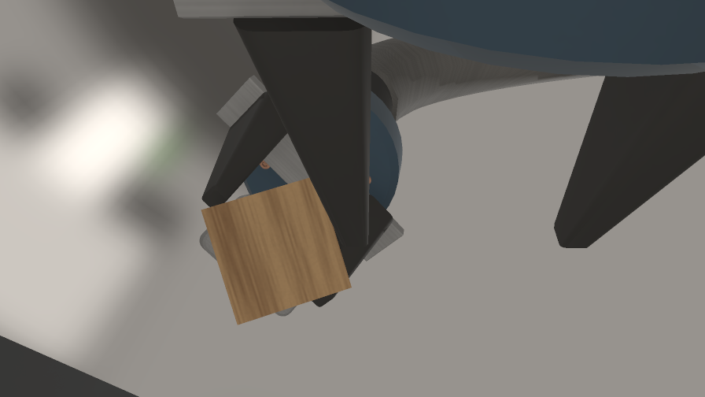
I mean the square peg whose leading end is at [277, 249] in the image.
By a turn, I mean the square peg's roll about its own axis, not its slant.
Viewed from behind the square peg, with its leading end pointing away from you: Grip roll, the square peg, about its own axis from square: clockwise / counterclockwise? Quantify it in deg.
29 degrees counterclockwise
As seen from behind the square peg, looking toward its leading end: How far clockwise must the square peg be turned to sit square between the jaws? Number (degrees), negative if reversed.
29
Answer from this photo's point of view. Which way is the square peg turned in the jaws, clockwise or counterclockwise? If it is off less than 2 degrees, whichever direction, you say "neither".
Clockwise
